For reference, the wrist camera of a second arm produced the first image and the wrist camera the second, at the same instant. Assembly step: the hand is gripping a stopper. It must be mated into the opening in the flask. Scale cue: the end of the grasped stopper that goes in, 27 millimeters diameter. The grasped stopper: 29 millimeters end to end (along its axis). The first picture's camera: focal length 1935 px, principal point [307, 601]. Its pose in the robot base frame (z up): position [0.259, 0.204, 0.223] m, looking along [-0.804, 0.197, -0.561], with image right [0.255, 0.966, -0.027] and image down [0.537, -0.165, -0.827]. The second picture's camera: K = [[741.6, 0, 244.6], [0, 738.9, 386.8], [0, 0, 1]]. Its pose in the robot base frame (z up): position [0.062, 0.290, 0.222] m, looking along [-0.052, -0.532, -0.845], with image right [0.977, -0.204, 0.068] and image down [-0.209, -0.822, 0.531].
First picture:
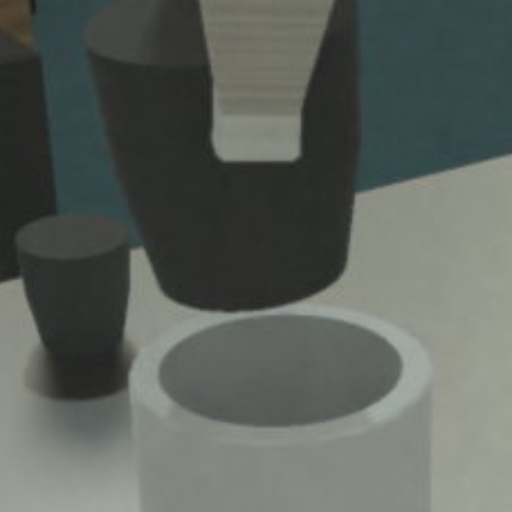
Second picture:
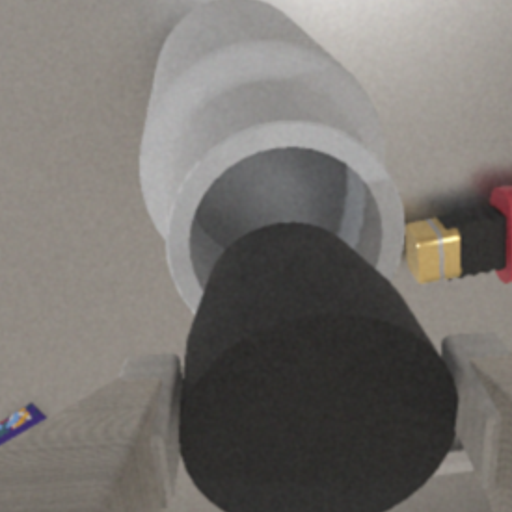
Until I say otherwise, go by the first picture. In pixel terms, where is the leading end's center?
[252, 269]
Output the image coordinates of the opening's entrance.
[280, 367]
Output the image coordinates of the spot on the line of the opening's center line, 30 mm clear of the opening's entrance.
[270, 114]
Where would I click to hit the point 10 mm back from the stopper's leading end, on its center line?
[241, 185]
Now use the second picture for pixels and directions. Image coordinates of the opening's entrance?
[286, 245]
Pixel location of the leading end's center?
[285, 297]
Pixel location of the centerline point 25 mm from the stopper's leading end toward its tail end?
[314, 413]
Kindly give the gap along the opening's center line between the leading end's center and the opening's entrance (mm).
11.8 mm
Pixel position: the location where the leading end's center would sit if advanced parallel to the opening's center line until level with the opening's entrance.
[276, 262]
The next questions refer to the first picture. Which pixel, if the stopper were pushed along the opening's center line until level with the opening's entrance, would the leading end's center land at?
[256, 363]
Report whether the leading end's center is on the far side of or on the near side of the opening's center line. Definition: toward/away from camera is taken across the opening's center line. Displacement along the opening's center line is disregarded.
far side
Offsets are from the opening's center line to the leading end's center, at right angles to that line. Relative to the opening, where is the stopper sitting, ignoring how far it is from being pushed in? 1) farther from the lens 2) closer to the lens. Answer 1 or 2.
1
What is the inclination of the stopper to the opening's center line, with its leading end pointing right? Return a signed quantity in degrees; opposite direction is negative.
+4
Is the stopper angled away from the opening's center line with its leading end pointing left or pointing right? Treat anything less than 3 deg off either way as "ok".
right
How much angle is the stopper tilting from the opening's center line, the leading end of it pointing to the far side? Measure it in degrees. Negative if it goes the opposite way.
+1
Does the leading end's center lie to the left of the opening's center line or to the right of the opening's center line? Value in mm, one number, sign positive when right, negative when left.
-2.7
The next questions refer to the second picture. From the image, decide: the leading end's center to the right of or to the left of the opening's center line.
left
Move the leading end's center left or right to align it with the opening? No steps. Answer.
right
